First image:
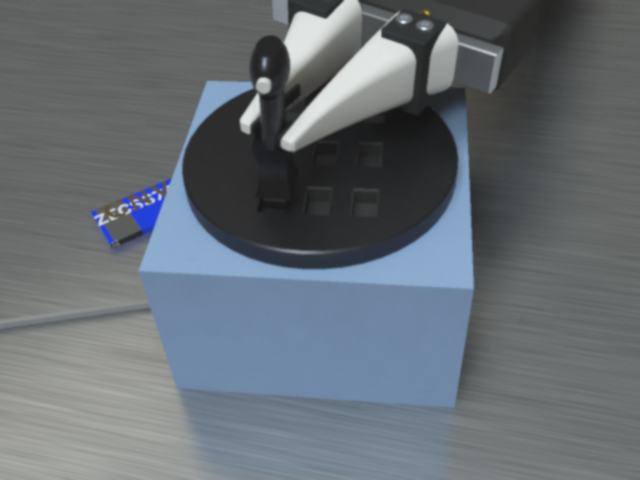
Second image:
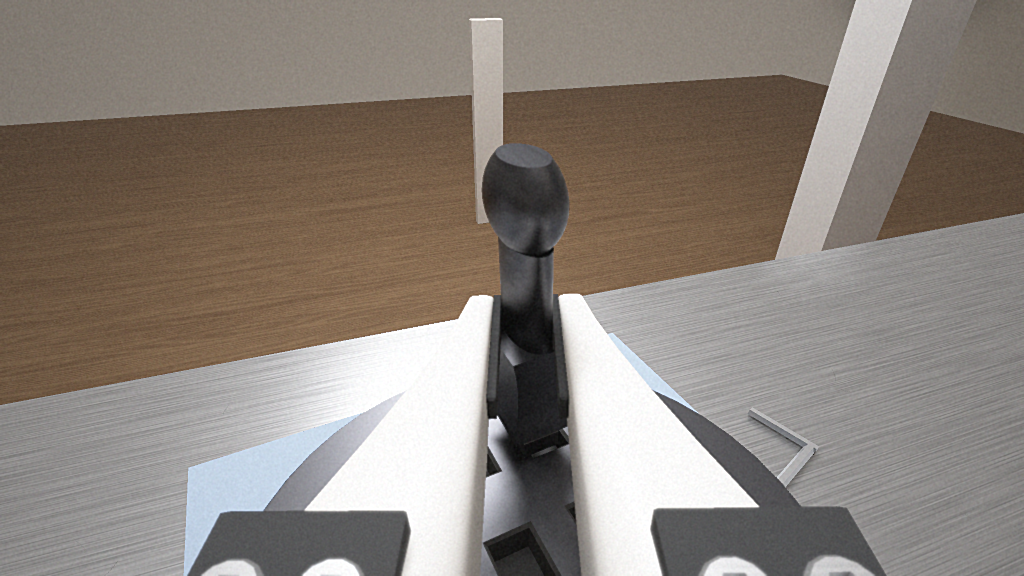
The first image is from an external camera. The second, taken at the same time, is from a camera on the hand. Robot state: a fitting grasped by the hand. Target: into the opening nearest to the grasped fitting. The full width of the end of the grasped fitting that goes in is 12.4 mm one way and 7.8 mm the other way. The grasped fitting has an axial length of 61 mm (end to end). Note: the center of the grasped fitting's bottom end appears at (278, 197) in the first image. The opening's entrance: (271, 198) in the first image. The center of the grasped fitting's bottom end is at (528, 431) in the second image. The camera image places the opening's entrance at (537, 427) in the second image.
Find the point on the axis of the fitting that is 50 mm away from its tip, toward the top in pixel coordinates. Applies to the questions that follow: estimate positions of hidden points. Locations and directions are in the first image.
(270, 78)
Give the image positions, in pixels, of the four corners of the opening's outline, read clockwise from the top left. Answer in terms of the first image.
(262, 185), (285, 186), (280, 211), (256, 210)
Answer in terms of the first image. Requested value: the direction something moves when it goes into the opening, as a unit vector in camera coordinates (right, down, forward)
[0.04, 0.69, 0.72]
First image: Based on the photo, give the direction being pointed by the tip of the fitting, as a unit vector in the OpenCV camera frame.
[0.01, 0.68, 0.73]
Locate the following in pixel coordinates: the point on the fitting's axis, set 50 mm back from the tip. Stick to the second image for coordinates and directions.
(524, 221)
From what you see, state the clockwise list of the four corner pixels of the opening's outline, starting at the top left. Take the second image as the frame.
(507, 413), (540, 402), (569, 441), (534, 455)
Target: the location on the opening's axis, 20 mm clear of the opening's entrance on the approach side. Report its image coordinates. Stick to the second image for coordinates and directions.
(540, 356)
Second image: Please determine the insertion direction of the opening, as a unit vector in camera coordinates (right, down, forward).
[-0.01, 0.85, 0.53]
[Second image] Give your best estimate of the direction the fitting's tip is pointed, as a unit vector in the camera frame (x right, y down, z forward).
[0.03, 0.84, 0.54]
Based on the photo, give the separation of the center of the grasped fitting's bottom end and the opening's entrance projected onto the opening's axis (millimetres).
0.3 mm
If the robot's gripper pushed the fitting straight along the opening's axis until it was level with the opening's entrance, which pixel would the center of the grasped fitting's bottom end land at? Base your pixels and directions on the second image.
(528, 432)
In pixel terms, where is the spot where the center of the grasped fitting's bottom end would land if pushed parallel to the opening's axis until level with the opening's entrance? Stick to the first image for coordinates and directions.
(278, 198)
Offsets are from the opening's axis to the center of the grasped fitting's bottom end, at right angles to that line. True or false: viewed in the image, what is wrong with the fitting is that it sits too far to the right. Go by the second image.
False
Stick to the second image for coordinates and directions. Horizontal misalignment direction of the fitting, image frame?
left
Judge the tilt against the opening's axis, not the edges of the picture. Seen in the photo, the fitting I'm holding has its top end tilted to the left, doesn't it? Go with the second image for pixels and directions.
Yes
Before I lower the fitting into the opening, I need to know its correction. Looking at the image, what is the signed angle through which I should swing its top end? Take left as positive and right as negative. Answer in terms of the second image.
-2°
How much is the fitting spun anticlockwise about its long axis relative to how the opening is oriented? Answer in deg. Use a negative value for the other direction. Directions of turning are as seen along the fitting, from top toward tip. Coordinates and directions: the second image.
-1
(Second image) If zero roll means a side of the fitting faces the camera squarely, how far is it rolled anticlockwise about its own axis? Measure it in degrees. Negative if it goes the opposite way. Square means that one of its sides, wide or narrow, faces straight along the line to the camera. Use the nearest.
26
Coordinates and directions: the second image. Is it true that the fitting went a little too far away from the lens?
No
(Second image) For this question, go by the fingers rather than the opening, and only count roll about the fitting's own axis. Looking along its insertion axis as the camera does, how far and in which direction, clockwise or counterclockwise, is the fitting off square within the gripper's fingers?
It's 26° counterclockwise off square in the fingers.
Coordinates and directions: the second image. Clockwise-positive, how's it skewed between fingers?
-26°
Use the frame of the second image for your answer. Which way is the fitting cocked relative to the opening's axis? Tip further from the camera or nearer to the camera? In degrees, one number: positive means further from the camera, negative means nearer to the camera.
1
